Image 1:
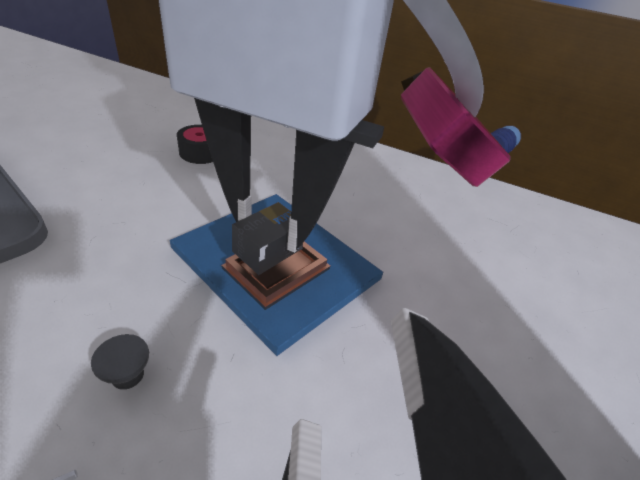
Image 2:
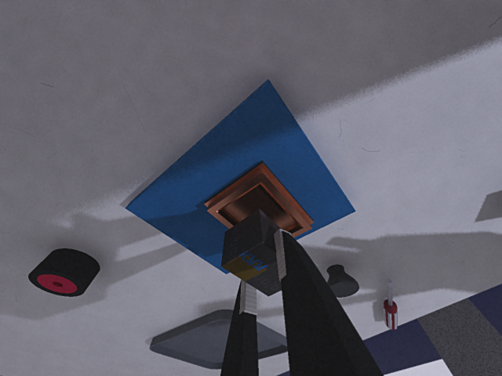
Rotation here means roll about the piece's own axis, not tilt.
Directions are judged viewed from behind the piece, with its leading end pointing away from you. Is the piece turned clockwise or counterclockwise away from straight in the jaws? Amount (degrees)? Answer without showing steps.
20° clockwise
